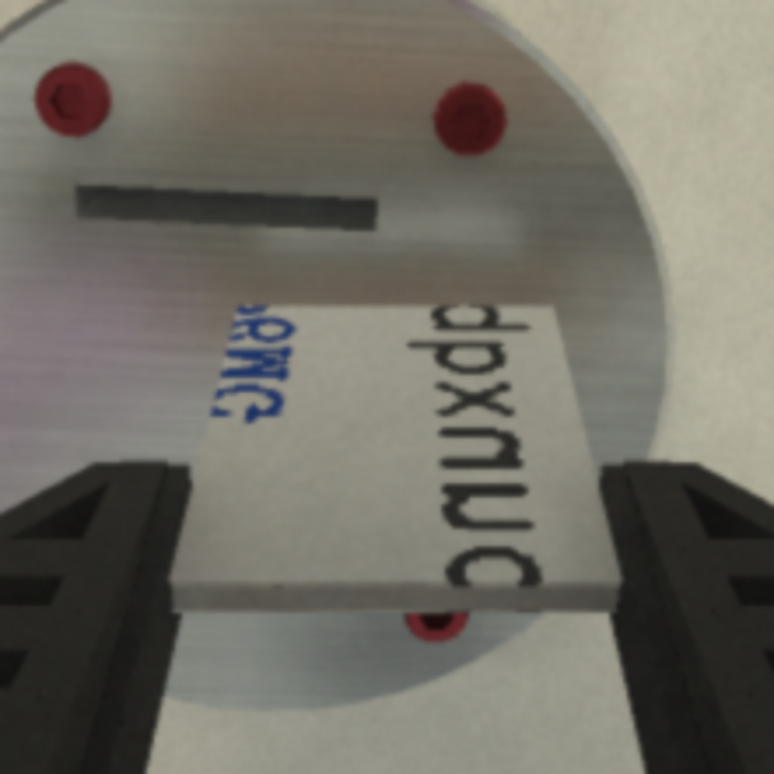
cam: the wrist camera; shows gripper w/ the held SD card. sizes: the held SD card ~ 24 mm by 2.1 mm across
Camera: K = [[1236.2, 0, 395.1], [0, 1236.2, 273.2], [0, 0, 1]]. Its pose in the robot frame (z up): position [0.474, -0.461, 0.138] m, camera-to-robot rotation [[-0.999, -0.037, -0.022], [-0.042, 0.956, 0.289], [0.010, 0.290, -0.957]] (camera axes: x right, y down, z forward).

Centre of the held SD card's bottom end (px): (395, 317)
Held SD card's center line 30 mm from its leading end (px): (395, 574)
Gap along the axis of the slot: 9.3 mm
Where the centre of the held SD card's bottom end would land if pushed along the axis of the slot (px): (394, 281)
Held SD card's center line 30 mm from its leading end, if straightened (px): (401, 500)
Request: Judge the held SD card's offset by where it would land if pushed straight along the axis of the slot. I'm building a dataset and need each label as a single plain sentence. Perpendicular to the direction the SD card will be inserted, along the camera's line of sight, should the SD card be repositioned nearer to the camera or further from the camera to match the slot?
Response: It should be repositioned nearer to the camera.
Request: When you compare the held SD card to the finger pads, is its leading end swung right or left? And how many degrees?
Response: 0.0 degrees
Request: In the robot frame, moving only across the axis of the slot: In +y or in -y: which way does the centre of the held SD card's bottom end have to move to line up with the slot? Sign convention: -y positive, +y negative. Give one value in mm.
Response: 5.8
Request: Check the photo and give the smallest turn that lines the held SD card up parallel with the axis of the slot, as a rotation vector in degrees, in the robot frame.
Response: [9, 0, 0]
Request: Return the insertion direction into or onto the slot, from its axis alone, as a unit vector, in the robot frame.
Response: [0.00, 0.00, -1.00]
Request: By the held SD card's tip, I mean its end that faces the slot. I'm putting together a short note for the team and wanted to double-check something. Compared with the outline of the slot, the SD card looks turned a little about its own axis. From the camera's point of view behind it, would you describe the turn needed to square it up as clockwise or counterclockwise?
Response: Clockwise
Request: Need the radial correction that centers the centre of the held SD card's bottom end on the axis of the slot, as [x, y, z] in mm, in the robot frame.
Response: [14.0, -5.8, 0.0]
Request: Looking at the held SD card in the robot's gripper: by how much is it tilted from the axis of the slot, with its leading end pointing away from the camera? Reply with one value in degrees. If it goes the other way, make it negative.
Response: -8.9
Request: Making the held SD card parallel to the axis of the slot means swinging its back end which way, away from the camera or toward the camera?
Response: Toward
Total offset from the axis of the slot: 15.1 mm
